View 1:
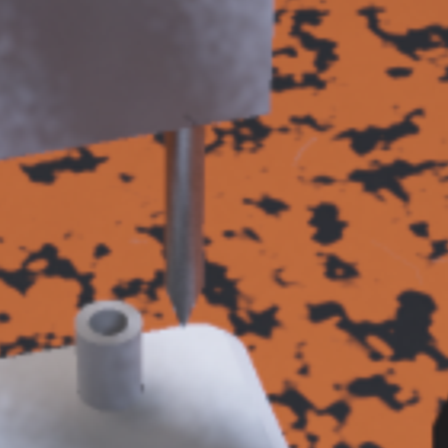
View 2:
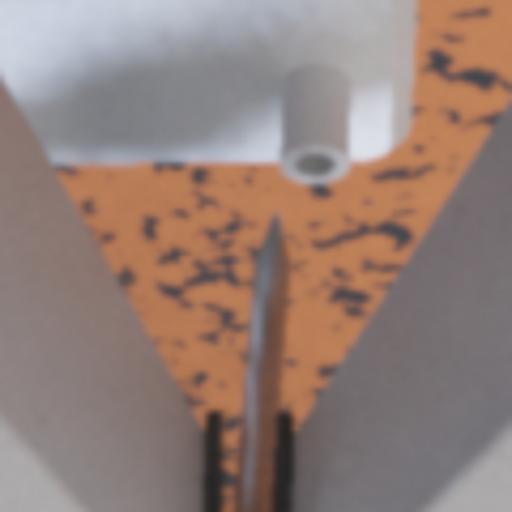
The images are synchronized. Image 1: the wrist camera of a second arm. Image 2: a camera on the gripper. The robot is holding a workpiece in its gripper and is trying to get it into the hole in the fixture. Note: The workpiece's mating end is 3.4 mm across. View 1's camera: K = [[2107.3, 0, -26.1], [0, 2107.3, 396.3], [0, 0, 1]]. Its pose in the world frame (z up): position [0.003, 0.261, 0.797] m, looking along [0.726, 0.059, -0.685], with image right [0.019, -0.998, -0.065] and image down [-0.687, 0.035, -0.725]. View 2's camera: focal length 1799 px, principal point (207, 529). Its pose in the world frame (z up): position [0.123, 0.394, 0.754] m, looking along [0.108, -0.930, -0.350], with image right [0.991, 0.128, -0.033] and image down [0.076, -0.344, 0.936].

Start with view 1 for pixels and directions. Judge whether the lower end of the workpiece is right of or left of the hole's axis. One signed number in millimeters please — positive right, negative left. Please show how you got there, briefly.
Tip at (183, 326), hole at (108, 322)
Gap along the axis ≈ 1.2 mm
Pushed straight in, it lands at (183, 336)
Its miss has a component of 74.6 px right
Scale that way ≈ 11.08 px/mm
Offset = 74.6 / 11.08 = 6.7 mm
Answer: 6.7
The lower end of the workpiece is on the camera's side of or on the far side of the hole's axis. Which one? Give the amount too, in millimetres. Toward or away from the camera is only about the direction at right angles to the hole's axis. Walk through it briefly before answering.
View 1: tip at (183, 326), hole at (108, 322)
View 2: tip at (276, 213), hole at (315, 165)
Let g be the gap along the axis, d the offset away from view 1's camera, and s the offset to the right in view 1
s ≈ 6.7 mm
In view 1 it looks -0.6 mm out along the axis: 0.75 g + 0.66 d - 0.02 s = -0.6
In view 2 it looks -3.4 mm across the axis (right is positive): 0.98 d - 0.21 s = -3.4
Solving: g = 1.2 mm, d = -2.0 mm
Answer: Camera's side, 2.0 mm
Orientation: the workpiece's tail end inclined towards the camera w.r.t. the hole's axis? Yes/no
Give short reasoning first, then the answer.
If it were straight, the workpiece would be seen about 48° from end-on
It's seen about 46° from end-on
Its tail end leans 48 - 46 = 2° towards the camera, so its tip points away from the camera
Answer: Yes
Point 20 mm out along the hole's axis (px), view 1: (103, 144)
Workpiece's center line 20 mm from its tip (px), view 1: (184, 153)
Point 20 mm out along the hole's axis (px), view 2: (312, 372)
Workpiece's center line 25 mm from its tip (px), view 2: (256, 467)
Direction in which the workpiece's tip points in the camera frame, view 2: [0.08, -0.93, 0.35]
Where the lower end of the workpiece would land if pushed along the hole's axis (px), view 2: (276, 201)
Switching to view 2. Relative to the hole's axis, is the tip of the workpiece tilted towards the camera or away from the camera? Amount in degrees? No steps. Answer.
0°
